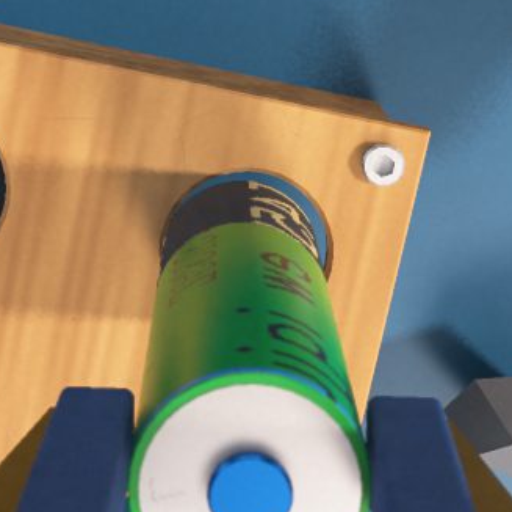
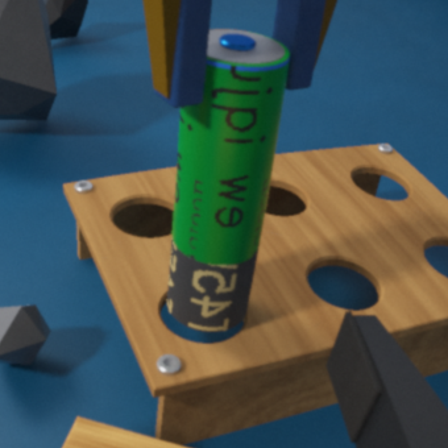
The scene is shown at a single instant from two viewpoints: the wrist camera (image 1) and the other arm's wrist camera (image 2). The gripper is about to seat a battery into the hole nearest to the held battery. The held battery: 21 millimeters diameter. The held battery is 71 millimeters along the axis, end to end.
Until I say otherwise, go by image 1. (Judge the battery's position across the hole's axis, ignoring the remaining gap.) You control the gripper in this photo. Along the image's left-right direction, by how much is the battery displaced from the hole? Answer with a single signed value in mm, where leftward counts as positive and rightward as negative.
+1 mm
